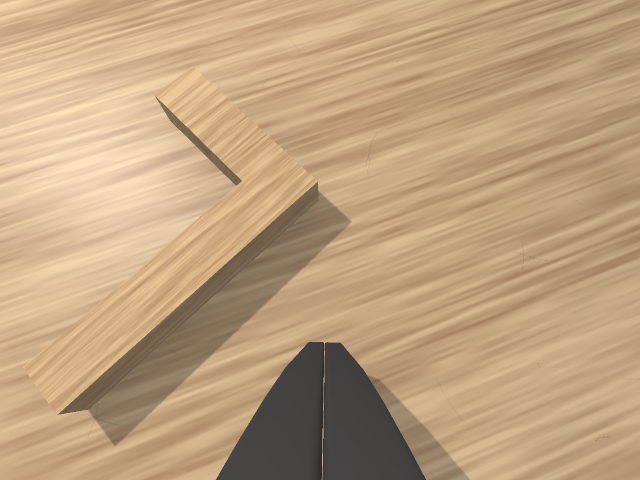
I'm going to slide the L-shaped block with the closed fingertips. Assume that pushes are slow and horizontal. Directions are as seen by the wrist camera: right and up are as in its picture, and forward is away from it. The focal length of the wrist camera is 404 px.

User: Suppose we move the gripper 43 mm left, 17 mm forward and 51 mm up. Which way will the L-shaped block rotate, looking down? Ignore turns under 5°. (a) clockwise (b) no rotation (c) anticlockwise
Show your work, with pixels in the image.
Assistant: The push goes from (324, 357) to (210, 209).
In the image, it goes mostly up.
The center of mass is at (200, 225). Projected to the push's height, it's at (197, 221).
The push's line passes right of the center of mass.
Pushing up, right of the center of mass, turns it counterclockwise.
Answer: c

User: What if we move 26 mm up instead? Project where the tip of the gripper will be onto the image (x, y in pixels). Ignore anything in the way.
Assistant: (324, 280)
